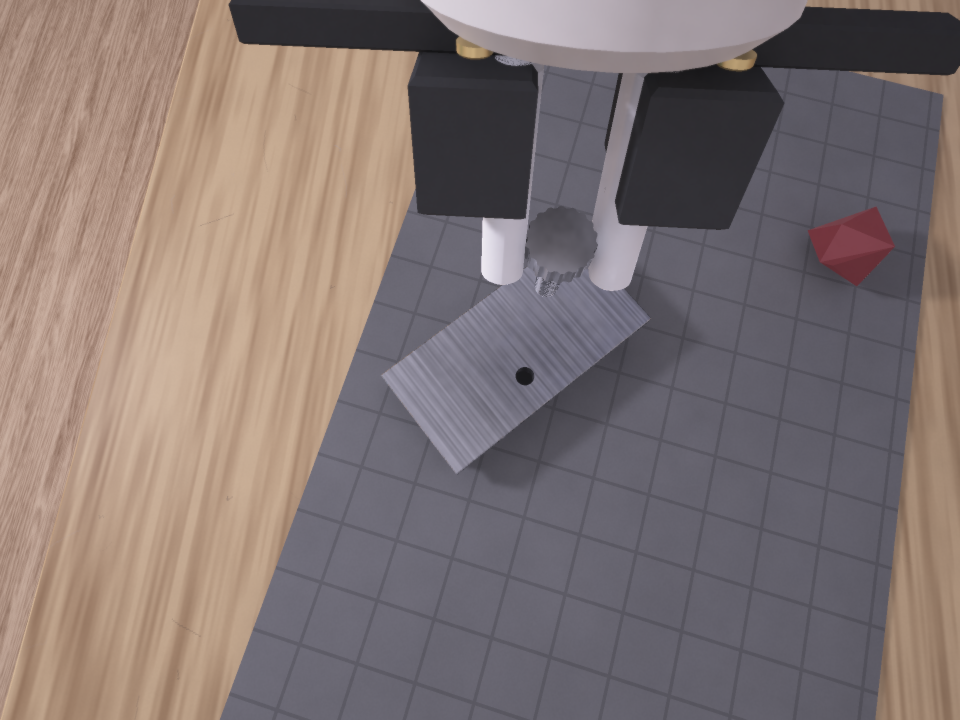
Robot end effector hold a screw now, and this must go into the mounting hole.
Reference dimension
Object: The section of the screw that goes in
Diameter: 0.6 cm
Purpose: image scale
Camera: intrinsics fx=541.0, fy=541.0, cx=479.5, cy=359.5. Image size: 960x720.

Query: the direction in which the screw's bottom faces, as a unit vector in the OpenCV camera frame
[0.01, 0.19, 0.98]

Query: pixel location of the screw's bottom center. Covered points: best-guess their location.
[546, 286]

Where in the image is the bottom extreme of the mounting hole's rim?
[525, 385]

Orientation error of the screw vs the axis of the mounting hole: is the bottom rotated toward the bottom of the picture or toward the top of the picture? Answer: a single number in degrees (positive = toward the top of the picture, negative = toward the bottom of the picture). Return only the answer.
3

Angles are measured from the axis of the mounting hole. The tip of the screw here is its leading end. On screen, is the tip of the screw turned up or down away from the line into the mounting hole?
up

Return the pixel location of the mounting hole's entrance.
[524, 376]

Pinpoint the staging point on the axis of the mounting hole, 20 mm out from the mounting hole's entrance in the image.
[529, 364]

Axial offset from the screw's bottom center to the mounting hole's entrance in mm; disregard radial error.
Hard to tell when looking along the axis: probably 61 to 83 mm. A side view would settle it.

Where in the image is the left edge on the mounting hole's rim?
[515, 376]

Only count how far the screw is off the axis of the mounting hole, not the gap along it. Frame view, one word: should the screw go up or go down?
down

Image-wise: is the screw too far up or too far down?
Too far up

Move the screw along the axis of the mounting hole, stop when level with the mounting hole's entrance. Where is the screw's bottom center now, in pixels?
[520, 362]
